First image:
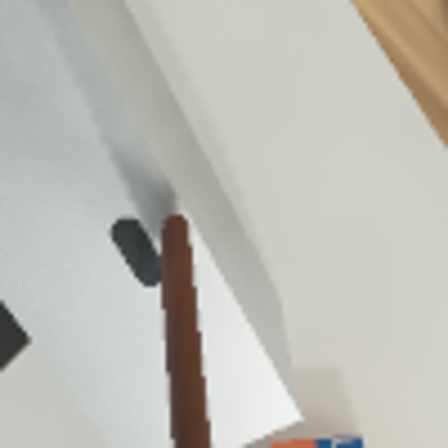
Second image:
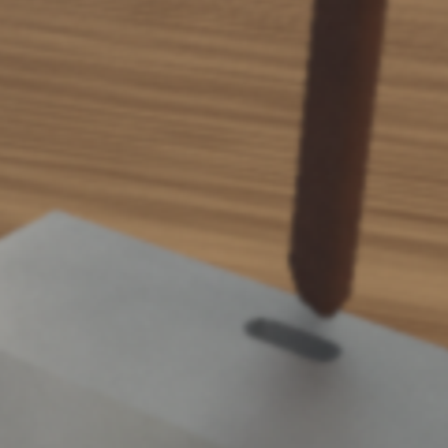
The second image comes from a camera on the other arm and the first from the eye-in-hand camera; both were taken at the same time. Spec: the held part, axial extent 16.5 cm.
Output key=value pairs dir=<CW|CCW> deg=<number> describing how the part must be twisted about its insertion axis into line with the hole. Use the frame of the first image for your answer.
dir=CCW deg=31.9
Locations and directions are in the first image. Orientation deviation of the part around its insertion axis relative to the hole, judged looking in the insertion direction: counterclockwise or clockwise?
clockwise
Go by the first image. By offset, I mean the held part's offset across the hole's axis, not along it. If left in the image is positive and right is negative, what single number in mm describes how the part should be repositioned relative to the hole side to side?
+6 mm
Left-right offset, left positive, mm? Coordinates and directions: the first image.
-6 mm
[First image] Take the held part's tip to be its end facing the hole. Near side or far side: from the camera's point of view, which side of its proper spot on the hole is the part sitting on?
Near side
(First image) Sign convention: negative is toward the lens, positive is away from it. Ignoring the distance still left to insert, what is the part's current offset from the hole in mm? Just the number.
-3
